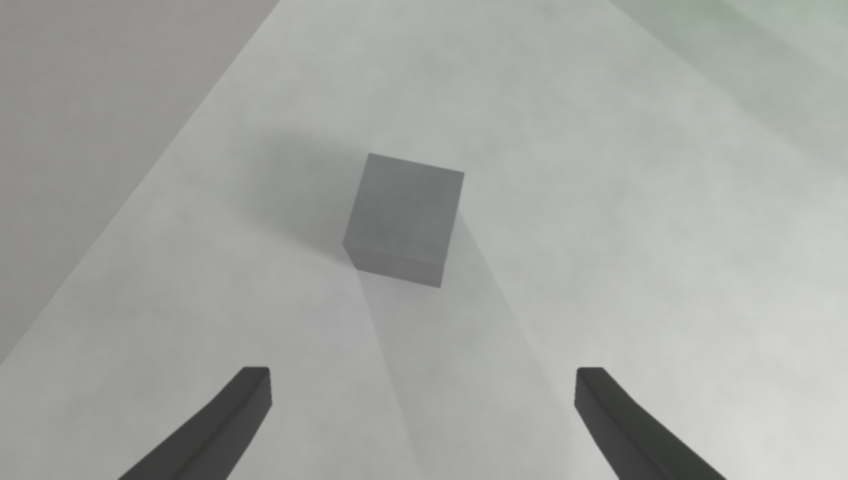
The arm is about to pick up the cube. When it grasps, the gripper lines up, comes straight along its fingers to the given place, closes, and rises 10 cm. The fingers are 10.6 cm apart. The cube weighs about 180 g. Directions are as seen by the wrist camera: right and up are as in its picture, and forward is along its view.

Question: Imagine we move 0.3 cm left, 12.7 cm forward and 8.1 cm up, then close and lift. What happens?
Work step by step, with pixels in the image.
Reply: Open fingertips: (331, 191) and (505, 192)
Their height above the table: 4.4 cm
Way in: clear.
The fingers overlap it by 2.1 cm from their tips.
Width at the pads: 6.4 cm
Once gripped, the pads press on it about 15° from head-on.
Weight: about 180 g
Center of mass: (406, 224)
The pads can hold that.
Answer: It's held firmly, and lifts cleanly.

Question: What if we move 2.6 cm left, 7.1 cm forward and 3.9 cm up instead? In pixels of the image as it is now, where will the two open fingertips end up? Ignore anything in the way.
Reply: (263, 264) and (477, 265)

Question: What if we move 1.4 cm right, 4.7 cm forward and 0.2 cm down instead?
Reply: (335, 359) and (573, 360)

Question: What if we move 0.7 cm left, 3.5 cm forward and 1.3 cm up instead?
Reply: (279, 331) and (531, 331)

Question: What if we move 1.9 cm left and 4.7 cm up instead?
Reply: (216, 254) and (520, 254)
